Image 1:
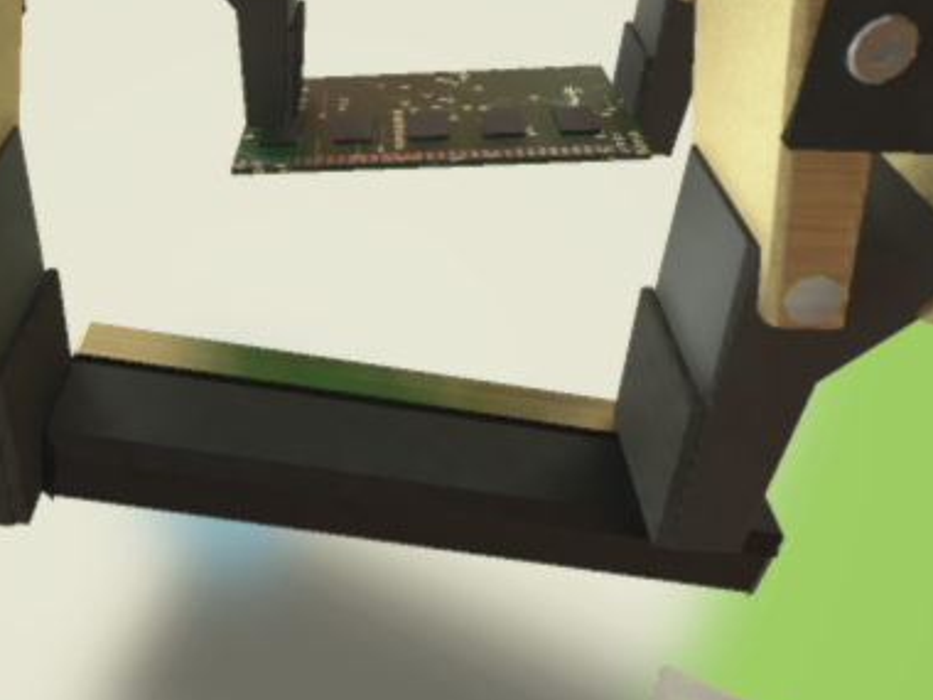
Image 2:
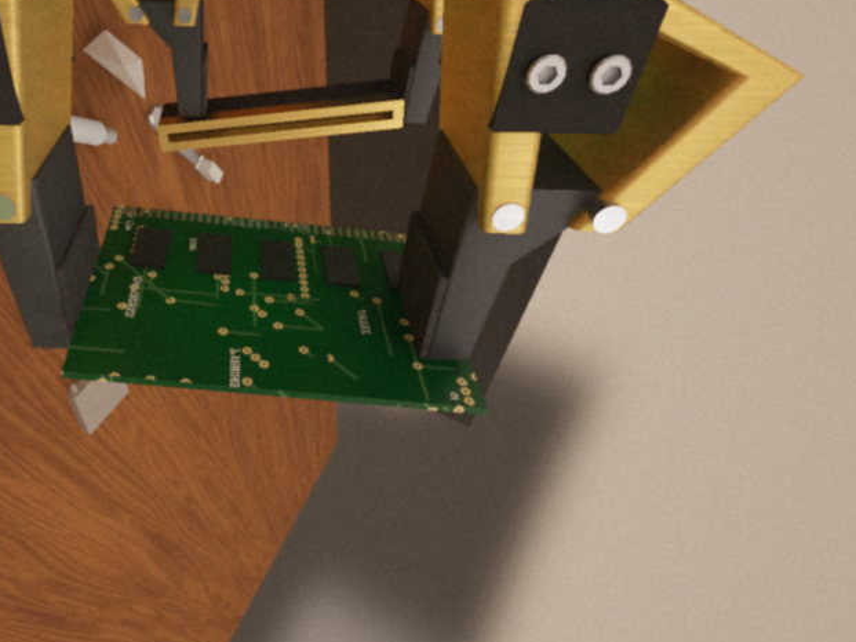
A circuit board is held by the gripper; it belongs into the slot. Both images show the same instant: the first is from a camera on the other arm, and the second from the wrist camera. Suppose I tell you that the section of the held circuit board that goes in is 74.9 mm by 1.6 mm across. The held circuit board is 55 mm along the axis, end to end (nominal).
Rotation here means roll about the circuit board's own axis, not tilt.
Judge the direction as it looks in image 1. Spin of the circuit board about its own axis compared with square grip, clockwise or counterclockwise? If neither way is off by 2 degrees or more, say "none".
Counterclockwise

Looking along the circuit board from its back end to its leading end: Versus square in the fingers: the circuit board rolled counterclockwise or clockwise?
Clockwise
